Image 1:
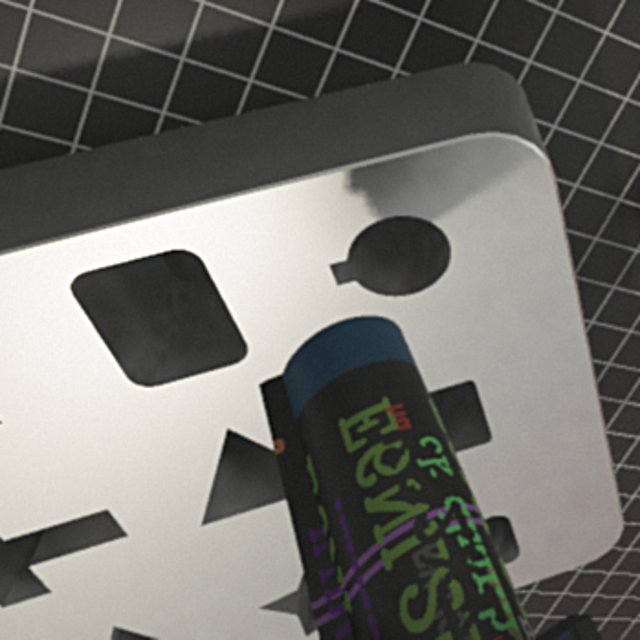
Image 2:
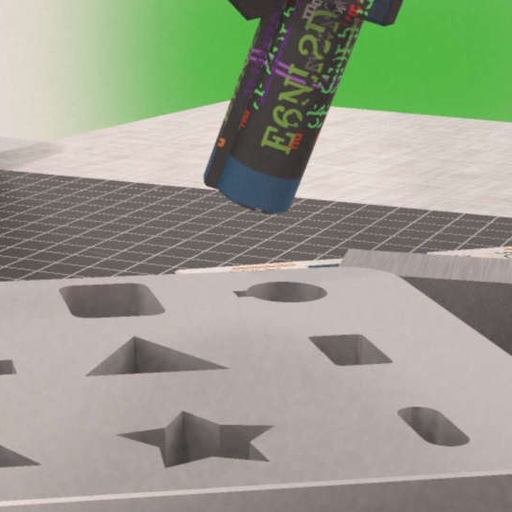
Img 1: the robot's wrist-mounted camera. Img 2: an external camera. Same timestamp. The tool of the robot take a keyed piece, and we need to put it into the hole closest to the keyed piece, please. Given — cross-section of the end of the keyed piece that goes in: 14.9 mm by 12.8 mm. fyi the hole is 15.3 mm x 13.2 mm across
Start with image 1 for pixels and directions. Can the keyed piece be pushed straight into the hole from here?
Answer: No. Swing the keyed piece's tail end 18.8° left and 7.4° toward the camera, pivoting on its tip. Twist it 9.4° counterclockwise, as seen from its tail end. Move the keyed piece 0.6 cm right. Then push it straight in.
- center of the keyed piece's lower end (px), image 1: (343, 354)
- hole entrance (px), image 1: (400, 257)
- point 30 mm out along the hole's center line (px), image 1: (402, 465)
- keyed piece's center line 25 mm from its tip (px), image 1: (425, 587)
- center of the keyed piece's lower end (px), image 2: (251, 197)
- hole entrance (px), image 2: (286, 291)
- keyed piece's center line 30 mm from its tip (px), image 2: (317, 25)
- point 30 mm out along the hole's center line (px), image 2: (292, 110)
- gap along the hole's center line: 1.6 cm
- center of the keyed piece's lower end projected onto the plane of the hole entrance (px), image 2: (249, 291)
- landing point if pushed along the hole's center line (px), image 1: (351, 260)
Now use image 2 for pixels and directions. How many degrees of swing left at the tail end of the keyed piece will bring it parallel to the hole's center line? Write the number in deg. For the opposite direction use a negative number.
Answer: 18.6
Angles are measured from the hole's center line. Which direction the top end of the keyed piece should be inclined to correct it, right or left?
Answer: It should be inclined to the left.
